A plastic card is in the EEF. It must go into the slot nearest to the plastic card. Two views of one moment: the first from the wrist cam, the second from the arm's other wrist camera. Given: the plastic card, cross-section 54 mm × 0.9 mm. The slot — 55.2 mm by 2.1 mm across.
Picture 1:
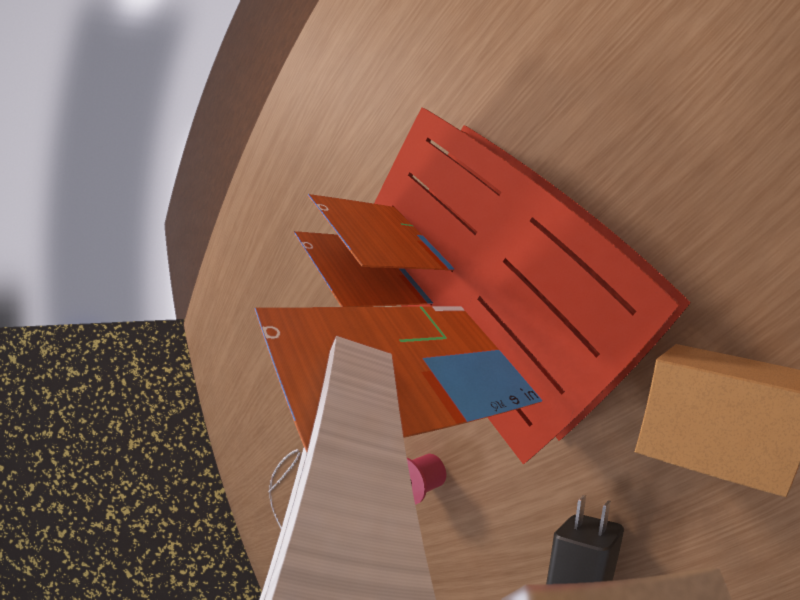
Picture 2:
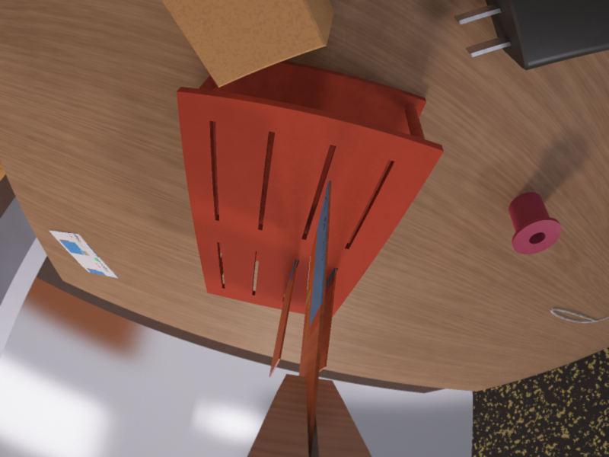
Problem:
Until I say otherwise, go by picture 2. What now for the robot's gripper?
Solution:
Swing the plastic card's back end 3° to the left and 7° nearer to the camera, pivoting on its leading end. Twist it 5° clockwise, as seen from its back end. Move the plastic card 2.3 mm to the left. Then push it straight in.
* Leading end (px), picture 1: [498, 350]
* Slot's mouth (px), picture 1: [519, 342]
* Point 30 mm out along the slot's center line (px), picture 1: [475, 351]
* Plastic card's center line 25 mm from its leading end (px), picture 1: [450, 355]
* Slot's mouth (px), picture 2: [316, 200]
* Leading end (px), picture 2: [318, 226]
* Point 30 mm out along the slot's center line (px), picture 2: [306, 265]
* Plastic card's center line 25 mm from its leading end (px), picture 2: [313, 291]
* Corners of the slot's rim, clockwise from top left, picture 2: [329, 145], [336, 146], [306, 239], [301, 238]
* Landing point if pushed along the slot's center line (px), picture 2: [322, 201]
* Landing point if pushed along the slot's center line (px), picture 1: [516, 346]

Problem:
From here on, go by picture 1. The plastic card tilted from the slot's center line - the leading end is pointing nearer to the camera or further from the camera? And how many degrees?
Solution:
7° nearer

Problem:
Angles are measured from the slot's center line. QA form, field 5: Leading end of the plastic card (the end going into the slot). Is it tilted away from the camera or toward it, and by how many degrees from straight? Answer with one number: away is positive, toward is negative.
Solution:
-7°

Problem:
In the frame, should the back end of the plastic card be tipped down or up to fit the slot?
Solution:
down
